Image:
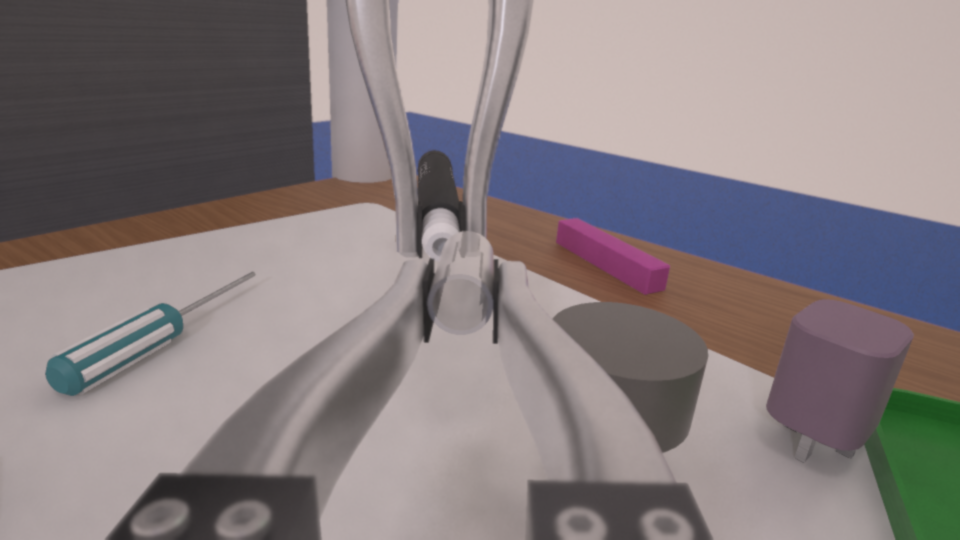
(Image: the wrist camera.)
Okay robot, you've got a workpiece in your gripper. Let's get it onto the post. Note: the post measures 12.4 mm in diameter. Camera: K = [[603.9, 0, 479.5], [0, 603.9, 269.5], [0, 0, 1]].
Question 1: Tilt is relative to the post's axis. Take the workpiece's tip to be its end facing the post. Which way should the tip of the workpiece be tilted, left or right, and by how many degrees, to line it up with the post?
Left, 6.1 degrees

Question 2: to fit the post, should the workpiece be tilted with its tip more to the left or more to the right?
left

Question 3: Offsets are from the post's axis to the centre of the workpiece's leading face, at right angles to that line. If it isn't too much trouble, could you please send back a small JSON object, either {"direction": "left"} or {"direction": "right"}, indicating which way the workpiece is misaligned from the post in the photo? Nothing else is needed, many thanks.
{"direction": "right"}

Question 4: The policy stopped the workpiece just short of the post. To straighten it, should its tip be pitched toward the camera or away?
Its tip should be pitched toward the camera.
